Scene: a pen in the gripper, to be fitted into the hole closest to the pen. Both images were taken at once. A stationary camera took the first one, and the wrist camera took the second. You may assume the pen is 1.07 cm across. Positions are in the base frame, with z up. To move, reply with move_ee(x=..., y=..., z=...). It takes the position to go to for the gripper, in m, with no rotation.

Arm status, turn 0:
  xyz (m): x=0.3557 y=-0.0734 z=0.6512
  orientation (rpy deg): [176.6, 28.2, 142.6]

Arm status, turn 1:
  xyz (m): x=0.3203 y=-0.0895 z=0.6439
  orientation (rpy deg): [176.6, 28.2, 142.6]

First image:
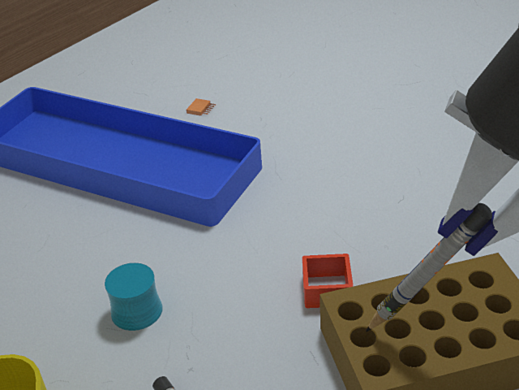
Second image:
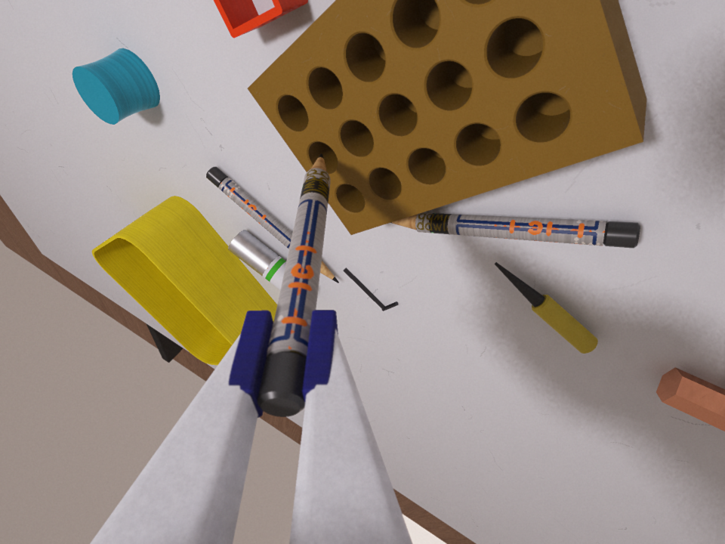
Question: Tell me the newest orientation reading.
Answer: [176.6, 28.2, 142.6]
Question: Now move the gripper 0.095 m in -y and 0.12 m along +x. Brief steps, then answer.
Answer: Now at x=0.3203 y=-0.0895 z=0.6439
Move by x=0.1200 y=-0.0950 z=0.0000
x: 0.3203 + 0.1200 = 0.4403
y: -0.0895 - 0.0950 = -0.1845
z: 0.6439 + 0.0000 = 0.6439
Final answer: move_ee(x=0.4403, y=-0.1845, z=0.6439)
